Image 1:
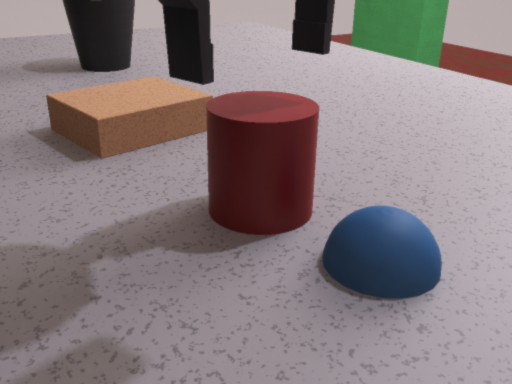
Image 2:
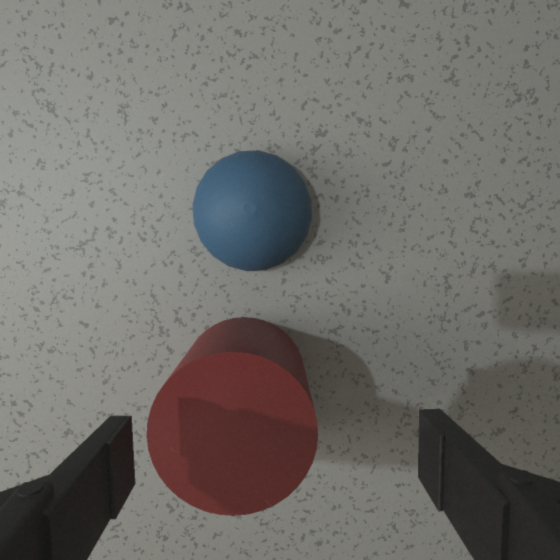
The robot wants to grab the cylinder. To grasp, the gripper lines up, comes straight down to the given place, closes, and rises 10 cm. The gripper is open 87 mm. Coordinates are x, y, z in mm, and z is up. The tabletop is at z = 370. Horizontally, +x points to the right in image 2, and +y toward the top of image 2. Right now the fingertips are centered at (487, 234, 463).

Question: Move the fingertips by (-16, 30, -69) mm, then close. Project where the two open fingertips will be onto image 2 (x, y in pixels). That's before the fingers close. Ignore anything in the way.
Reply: (145, 311) and (335, 307)

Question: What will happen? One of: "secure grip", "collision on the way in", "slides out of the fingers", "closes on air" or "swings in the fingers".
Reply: slides out of the fingers

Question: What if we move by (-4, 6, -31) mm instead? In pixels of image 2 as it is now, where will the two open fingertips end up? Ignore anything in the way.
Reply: (149, 394) and (379, 389)

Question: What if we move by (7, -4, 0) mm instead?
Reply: (156, 463) and (439, 456)

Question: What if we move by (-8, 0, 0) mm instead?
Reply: (107, 450) and (392, 443)

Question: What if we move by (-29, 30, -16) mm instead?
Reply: (58, 340) and (319, 335)

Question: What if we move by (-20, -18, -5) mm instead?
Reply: (77, 495) and (349, 488)

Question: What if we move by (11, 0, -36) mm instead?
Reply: (192, 403) and (414, 398)

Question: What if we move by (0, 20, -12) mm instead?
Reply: (143, 373) and (407, 368)

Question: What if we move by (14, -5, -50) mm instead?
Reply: (205, 401) and (409, 397)
